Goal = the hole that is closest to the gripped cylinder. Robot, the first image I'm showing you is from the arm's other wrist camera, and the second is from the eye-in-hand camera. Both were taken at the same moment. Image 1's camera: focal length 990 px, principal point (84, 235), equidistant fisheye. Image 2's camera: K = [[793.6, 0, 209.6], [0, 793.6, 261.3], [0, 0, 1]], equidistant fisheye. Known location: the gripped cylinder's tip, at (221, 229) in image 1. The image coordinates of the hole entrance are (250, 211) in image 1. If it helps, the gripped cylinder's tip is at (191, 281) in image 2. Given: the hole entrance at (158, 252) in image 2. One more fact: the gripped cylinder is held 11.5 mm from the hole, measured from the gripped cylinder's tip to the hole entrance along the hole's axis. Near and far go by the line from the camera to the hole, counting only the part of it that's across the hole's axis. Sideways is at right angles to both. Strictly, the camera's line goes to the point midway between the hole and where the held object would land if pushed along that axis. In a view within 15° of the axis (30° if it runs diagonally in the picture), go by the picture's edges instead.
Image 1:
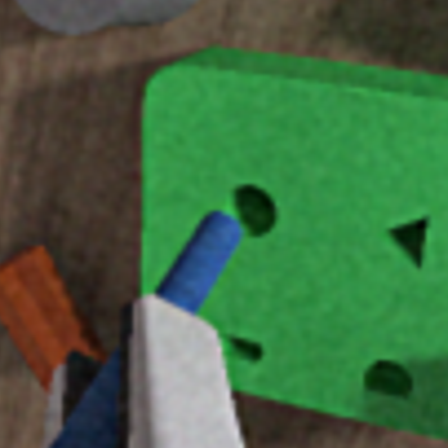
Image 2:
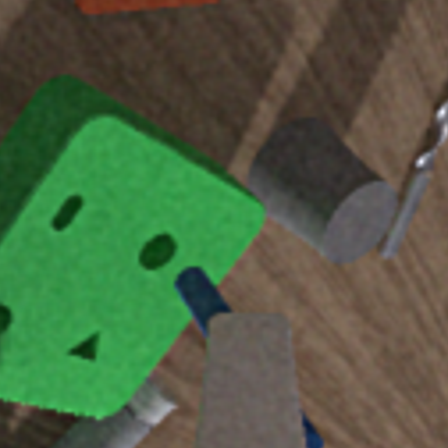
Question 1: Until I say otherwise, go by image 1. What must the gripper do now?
Swing the gripped cylinder's tail end 16° toward the top of the picture, pivoting on its tip. Move the gripped cylinder 1 mm to the right. Then slide it straight in.

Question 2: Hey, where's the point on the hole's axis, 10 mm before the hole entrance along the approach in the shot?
(229, 231)

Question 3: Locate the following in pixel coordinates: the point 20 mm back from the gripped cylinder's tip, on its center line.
(171, 308)

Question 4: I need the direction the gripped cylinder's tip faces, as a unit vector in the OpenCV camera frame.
[0.45, -0.58, 0.68]

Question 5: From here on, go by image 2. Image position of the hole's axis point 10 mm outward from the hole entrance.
(182, 279)

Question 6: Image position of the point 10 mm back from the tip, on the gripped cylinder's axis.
(208, 307)

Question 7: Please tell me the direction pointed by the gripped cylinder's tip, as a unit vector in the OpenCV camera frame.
[-0.35, -0.48, 0.81]

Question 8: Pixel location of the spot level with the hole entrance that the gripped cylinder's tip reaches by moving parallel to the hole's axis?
(162, 249)

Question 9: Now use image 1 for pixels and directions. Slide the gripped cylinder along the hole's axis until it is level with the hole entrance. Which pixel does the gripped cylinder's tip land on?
(246, 206)
